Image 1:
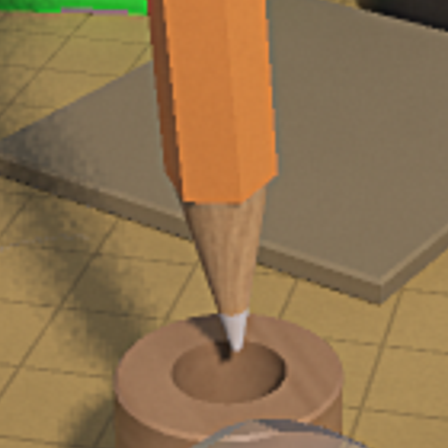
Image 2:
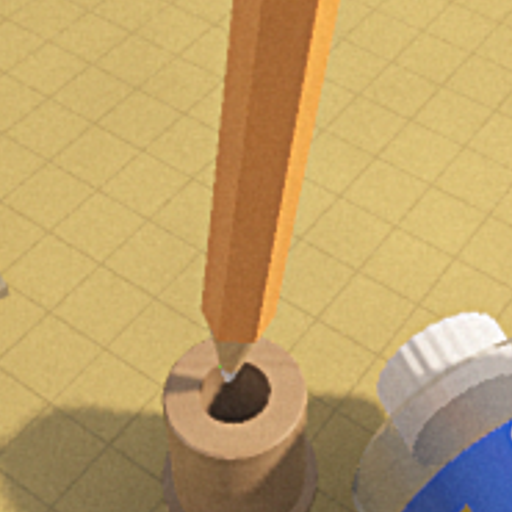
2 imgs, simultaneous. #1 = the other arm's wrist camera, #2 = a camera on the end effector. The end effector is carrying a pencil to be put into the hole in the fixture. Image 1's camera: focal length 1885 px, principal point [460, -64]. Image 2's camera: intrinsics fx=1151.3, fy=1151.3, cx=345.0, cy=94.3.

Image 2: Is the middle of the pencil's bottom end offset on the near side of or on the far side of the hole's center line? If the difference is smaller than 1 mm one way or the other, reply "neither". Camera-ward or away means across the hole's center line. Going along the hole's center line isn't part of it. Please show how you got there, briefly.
Image 2: bottom at [228, 378], hole at [234, 391]
Image 1: bottom at [236, 347], hole at [229, 371]
Let g be the gap along the axis, d the offset away from image 2's camera, and s the offset to the right in image 2
s ≈ -0.9 mm
In image 2 it looks 2.0 mm out along the axis: 0.53 g + 0.85 d = 2.0
In image 1 it looks 2.2 mm out along the axis: 0.84 g + 0.25 d - 0.48 s = 2.2
Solving: g = 1.7 mm, d = 1.3 mm
=> Far side
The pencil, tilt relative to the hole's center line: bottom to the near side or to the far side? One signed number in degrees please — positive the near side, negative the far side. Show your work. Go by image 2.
If it were straight, the pencil would be seen about 33° from end-on
It's seen about 26° from end-on
Its tail end leans 33 - 26 = 7° to the near side, so its bottom points to the far side
=> -7
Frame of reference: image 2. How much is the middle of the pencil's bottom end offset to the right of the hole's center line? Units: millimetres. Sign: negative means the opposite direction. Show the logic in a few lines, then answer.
Bottom at [228, 378], hole at [234, 391]
Gap along the axis ≈ 1.8 mm
Pushed straight in, it lands at [228, 385]
Its miss has a component of 5.7 px left
Scale that way ≈ 6.61 px/mm
Offset = 5.7 / 6.61 = 0.9 mm
=> -0.9
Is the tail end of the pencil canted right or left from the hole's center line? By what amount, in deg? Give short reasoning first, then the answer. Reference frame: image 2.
Bottom at [228, 378]
50 mm back along its center line: [256, 191]
If it were straight, that would be at [211, 150]
The difference has a component of 42.0 px right
At about 8.37 px/mm, that's 42.0 / 8.37 = 5.0 mm
Its tail end leans asin(5.0 / 50) = 6° that way, so its bottom points left
=> 6° right
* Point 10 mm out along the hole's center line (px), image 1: [229, 279]
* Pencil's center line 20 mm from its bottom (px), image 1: [221, 177]
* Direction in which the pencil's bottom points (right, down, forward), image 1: [0.01, 0.88, 0.48]
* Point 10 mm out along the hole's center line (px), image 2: [232, 354]
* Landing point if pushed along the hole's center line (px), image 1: [236, 363]
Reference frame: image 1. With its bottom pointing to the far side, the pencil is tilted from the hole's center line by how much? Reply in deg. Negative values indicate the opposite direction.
9
